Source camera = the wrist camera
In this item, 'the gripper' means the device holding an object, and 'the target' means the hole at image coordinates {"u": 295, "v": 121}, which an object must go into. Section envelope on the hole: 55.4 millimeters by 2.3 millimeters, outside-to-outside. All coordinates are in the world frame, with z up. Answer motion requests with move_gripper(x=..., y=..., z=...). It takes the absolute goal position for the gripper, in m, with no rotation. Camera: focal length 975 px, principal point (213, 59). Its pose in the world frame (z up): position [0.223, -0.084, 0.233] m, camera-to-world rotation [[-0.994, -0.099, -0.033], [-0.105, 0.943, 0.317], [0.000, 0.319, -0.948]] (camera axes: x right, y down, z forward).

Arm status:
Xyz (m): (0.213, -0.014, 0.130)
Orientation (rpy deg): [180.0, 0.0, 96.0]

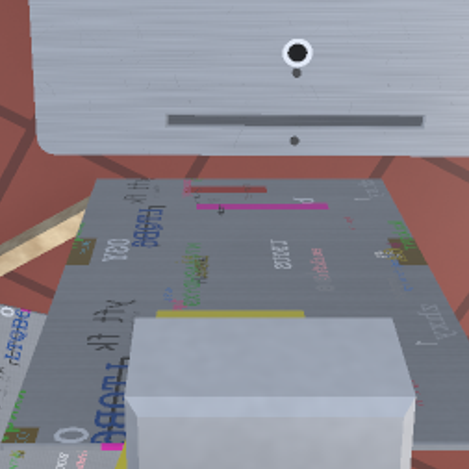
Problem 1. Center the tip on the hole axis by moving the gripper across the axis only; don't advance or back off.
move_gripper(x=0.200, y=-0.016, z=0.130)
